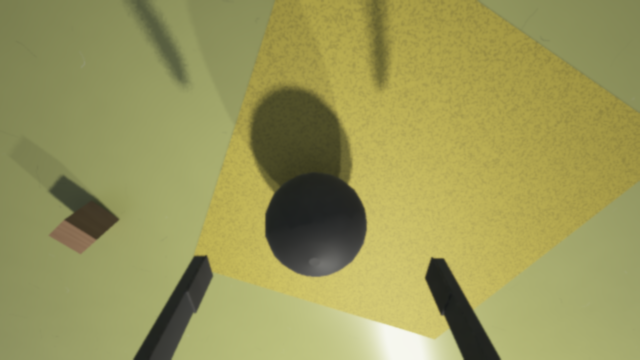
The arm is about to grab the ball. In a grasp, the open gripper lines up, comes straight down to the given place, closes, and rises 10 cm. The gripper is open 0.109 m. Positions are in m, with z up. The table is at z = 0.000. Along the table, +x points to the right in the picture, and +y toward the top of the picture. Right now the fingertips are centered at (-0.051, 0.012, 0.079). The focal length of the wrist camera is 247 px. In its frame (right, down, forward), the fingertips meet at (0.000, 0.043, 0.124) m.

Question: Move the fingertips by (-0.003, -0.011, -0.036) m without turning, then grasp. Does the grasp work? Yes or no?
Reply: Yes

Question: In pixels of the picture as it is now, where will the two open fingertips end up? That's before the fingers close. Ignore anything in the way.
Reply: (231, 232) and (398, 234)

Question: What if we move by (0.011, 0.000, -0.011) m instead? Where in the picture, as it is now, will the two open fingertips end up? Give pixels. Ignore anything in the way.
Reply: (238, 248) and (439, 250)

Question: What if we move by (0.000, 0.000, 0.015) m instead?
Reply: (197, 291) and (439, 293)

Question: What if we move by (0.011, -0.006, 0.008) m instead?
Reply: (230, 287) and (454, 289)

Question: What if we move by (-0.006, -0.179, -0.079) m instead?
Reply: (266, 320) and (362, 321)

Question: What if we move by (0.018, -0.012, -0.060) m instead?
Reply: (270, 212) and (418, 213)
